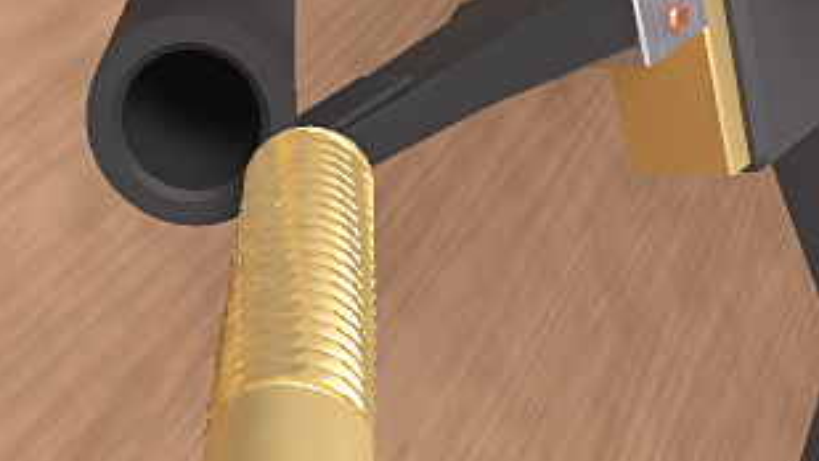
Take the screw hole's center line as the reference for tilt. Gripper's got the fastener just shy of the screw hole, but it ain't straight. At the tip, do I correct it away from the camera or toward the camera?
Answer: Away
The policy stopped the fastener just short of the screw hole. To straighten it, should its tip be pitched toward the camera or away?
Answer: Its tip should be pitched away from the camera.
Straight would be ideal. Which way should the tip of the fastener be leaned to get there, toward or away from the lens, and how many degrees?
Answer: Away from the lens, 8.3°
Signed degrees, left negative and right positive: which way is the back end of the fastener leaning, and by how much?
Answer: -1.8°
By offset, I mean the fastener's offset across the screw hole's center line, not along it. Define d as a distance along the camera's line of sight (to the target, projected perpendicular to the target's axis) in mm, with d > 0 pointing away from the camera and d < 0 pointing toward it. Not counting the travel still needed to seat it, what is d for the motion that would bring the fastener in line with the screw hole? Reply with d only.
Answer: -4.9
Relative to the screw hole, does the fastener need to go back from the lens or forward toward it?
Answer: Forward toward the lens, 4.9 mm.
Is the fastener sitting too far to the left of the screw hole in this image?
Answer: No
